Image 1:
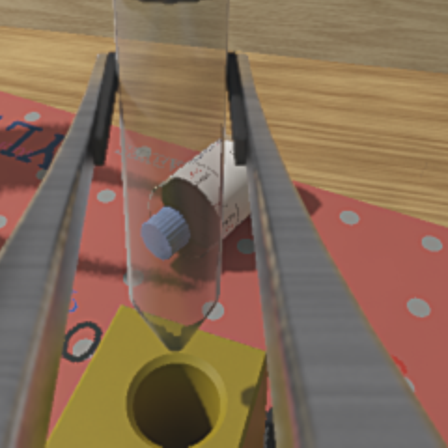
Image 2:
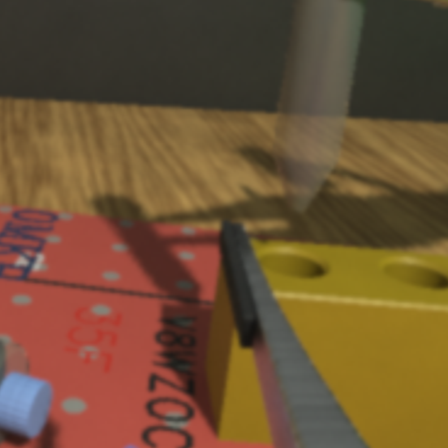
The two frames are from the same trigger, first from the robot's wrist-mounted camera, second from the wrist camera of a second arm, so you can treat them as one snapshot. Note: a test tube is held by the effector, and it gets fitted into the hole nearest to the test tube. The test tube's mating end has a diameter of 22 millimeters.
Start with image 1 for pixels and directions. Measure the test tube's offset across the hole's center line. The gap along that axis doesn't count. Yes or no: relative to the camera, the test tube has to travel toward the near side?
Yes
